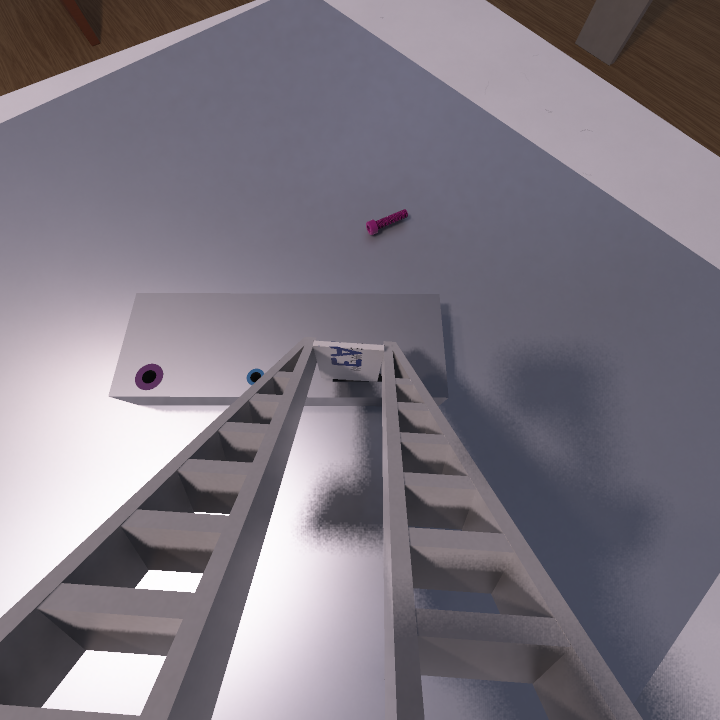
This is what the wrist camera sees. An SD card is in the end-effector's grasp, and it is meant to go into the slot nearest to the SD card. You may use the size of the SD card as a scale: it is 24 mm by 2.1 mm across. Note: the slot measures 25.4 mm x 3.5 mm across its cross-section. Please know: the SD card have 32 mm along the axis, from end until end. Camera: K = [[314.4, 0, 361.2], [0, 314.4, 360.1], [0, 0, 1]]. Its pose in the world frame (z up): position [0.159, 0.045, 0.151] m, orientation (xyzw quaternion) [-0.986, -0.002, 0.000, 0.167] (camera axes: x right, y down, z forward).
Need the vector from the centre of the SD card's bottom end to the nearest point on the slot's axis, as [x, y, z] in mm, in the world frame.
[5.5, 0.6, 0.0]
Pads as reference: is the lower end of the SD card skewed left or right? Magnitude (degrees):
Left, 1°
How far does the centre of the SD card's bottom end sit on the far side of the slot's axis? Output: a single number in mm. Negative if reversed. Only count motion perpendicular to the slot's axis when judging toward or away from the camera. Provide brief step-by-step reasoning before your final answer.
Lower end at [349, 377], slot at [362, 377]
Gap along the axis ≈ 1.6 mm
Pushed straight in, it lands at [349, 378]
Its miss has a component of 0.5 px to the near side
Scale that way ≈ 2.21 px/mm
Offset = 0.5 / 2.21 = 0.2 mm
Answer: -0.2
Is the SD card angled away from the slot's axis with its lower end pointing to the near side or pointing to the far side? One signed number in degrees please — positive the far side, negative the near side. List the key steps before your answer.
If it were straight, the SD card would be seen about 16° from end-on
It's seen about 20° from end-on
Its upper end leans 20 - 16 = 4° to the far side, so its lower end points to the near side
Answer: -4
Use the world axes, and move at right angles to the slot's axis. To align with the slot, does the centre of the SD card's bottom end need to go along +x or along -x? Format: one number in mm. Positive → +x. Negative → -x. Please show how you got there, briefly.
Move right ≈ 5.6 mm, along [1.00, 0.07, 0.00]
Move to the far side ≈ 0.2 mm, along [-0.07, 1.00, 0.00]
x: 5.6 × 1.0 + 0.2 × -0.07 = 5.6 mm
Answer: 5.6
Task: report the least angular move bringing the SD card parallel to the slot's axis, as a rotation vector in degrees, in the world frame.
[4, -2, 0]
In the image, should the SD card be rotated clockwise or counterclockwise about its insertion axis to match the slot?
counterclockwise
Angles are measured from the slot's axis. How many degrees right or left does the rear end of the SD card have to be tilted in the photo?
2° left.
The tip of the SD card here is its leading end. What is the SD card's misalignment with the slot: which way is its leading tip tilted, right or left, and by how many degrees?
Left, 2 degrees
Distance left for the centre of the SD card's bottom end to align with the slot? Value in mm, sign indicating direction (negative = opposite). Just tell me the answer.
-5.6
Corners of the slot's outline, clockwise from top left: [333, 373], [391, 373], [391, 381], [333, 381]
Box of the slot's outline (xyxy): [333, 373, 391, 381]
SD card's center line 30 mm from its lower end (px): [348, 347]
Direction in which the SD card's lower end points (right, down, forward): [-0.03, 0.39, 0.92]
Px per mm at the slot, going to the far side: 2.2
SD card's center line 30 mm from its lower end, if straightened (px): [346, 353]
